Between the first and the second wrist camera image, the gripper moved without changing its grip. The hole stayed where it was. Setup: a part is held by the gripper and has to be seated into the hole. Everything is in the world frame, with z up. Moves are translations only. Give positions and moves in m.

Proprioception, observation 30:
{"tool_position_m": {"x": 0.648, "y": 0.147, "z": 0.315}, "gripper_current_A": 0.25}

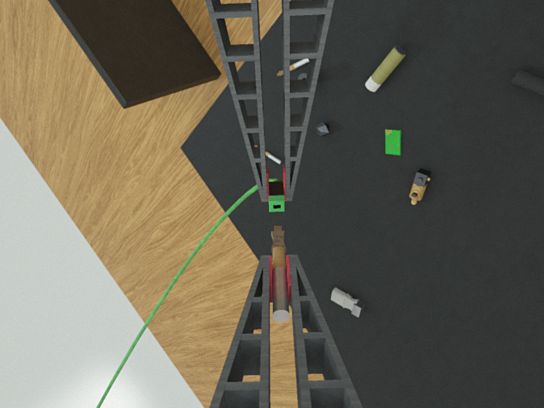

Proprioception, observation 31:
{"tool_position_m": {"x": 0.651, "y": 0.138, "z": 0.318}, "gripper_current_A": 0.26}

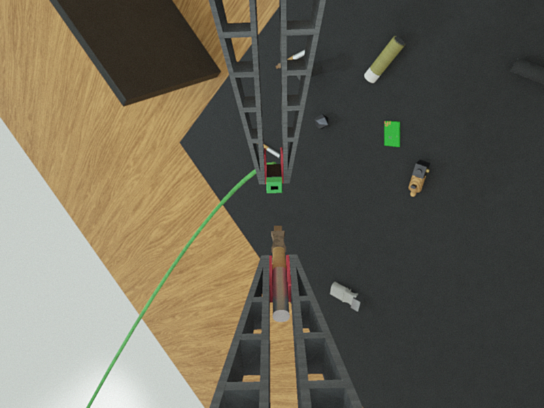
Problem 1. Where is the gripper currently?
{"x": 0.651, "y": 0.138, "z": 0.318}
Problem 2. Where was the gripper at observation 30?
{"x": 0.648, "y": 0.147, "z": 0.315}
